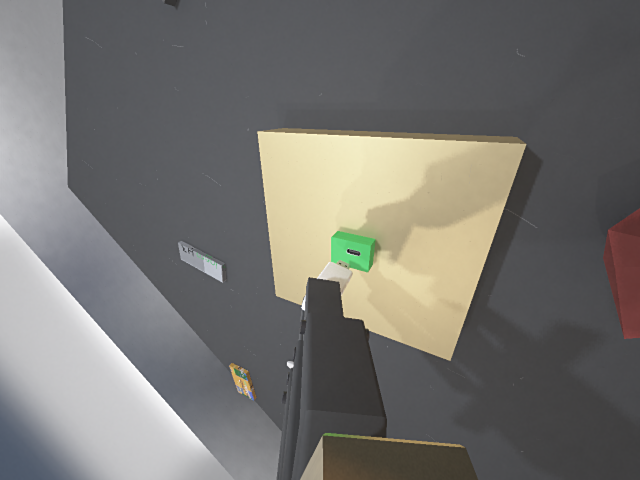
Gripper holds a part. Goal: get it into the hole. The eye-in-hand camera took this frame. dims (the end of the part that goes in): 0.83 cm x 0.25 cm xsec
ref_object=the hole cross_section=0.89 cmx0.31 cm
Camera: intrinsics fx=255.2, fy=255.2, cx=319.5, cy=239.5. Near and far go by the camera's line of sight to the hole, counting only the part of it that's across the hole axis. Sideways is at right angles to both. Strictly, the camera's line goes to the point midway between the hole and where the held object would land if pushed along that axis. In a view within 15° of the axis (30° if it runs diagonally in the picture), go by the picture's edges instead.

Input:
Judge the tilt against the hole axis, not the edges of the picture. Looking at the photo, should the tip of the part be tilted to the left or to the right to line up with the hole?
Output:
To the right.
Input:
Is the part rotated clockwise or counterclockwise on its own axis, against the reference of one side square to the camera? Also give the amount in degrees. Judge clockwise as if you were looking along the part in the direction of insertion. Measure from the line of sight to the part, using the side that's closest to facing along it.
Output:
Counterclockwise, 12°
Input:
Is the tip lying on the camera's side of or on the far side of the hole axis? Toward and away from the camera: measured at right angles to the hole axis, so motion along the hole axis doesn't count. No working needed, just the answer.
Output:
Far side
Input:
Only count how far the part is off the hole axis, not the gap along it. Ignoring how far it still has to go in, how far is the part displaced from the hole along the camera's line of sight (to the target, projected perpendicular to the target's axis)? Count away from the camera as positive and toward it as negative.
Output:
+4.3 mm
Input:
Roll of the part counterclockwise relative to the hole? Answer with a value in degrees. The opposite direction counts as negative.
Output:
-13
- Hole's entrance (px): (353,252)
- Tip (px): (344,263)
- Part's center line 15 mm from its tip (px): (334,278)
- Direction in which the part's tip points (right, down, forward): [0.43, -0.48, 0.77]
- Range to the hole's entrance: 15.8 cm
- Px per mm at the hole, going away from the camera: 1.3
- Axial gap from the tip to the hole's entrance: 8.5 mm
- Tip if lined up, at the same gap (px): (348,259)
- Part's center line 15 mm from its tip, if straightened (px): (333,276)
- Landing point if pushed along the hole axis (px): (349,256)
